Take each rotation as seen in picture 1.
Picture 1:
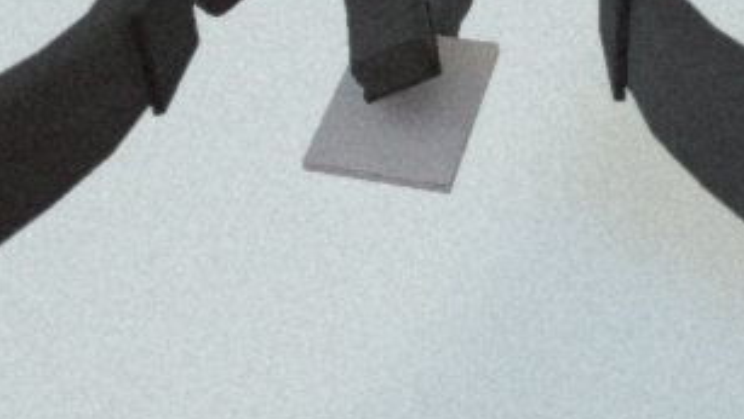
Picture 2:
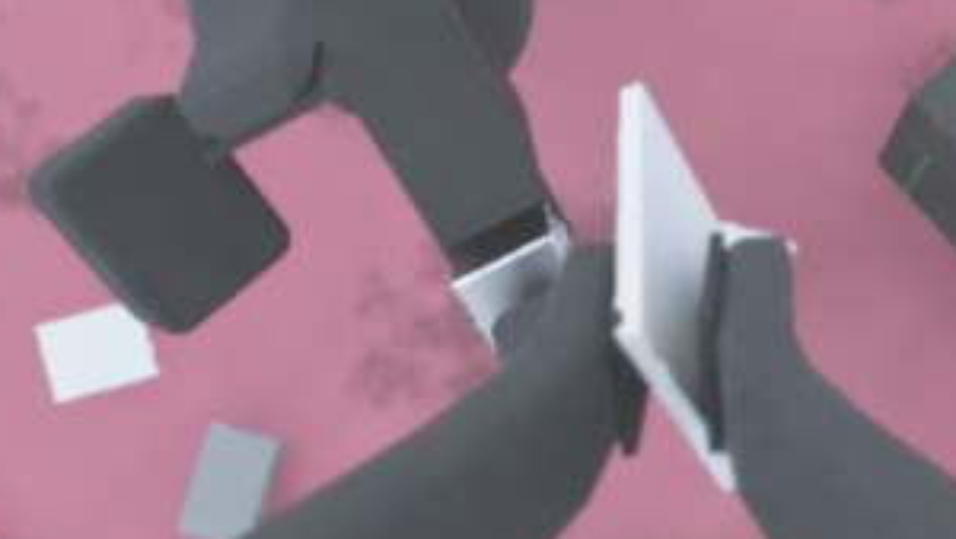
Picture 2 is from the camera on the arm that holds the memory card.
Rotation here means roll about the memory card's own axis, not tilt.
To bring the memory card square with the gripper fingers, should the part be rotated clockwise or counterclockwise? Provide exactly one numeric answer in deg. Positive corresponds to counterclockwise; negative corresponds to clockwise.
17
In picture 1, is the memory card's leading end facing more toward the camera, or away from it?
toward
